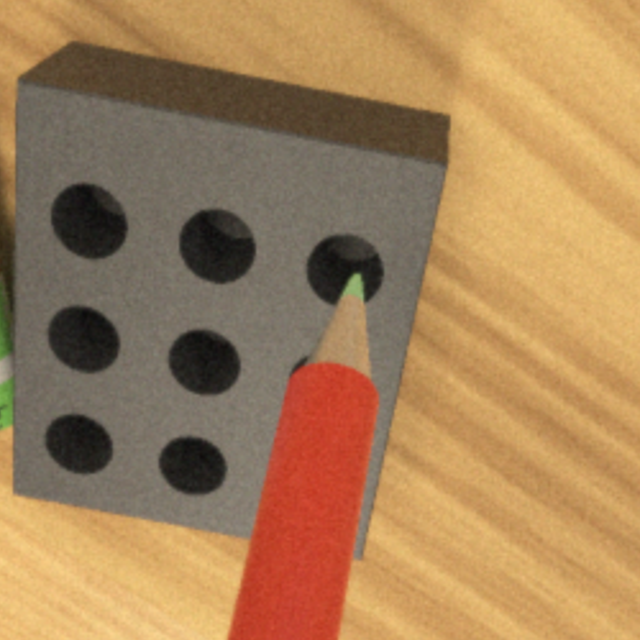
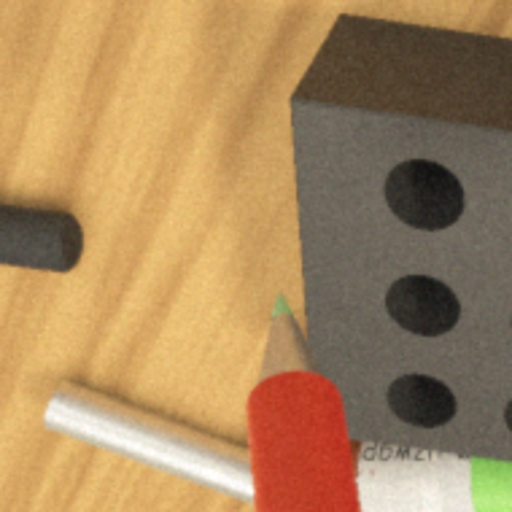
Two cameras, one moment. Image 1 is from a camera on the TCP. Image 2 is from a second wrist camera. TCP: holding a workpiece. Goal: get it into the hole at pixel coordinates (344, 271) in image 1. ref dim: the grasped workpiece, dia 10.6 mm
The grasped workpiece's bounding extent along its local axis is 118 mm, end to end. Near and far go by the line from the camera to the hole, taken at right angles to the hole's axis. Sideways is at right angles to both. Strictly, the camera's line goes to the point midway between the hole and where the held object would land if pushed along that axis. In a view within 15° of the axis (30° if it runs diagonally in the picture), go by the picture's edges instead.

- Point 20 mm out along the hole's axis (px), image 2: (394, 275)
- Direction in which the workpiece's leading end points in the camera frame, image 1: [0.14, -0.79, 0.59]
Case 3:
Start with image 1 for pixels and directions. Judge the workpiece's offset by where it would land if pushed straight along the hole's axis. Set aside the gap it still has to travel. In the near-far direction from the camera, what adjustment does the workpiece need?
Move it farther from the camera.
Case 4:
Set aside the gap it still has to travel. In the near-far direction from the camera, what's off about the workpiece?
It's too near the camera.
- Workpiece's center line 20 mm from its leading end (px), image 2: (294, 406)
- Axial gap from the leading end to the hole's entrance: 31.1 mm
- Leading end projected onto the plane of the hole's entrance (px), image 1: (373, 199)
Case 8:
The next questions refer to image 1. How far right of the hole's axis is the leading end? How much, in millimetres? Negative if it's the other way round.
1.8
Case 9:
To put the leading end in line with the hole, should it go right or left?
Left
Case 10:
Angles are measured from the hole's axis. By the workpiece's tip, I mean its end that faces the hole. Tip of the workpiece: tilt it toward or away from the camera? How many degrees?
Away, 20°
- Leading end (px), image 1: (356, 277)
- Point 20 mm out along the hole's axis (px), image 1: (332, 324)
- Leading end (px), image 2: (280, 298)
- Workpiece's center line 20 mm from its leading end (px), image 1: (332, 395)
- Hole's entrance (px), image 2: (424, 195)
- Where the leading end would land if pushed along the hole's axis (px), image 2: (342, 169)
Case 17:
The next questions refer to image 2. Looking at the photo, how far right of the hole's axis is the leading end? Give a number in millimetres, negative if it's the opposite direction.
-11.7
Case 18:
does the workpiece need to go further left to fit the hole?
no
